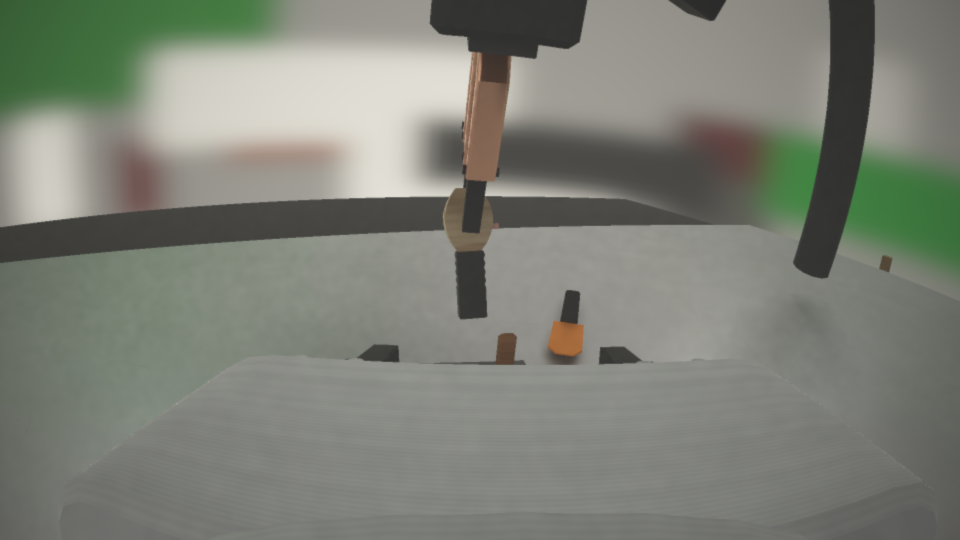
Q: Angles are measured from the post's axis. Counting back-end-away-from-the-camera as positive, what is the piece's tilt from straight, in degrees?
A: 11 degrees

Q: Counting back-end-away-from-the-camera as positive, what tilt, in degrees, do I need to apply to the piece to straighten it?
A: -11 degrees

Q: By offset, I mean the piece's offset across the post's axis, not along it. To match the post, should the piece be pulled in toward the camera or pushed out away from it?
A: Pulled in

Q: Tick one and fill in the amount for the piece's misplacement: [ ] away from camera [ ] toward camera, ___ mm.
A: Away from camera, 8.6 mm

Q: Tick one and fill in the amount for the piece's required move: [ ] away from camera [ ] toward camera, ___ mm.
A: Toward camera, 8.6 mm

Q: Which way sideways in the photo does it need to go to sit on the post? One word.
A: right

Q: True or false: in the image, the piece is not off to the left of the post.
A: False

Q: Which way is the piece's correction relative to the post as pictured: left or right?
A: Right

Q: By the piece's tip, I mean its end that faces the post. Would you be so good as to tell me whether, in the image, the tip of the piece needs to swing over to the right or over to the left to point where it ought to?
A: It needs to swing 7° over to the left.

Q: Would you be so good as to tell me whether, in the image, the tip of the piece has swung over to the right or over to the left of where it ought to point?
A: It has swung 7° over to the right.

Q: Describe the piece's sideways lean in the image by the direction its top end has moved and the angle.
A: Left, 7°
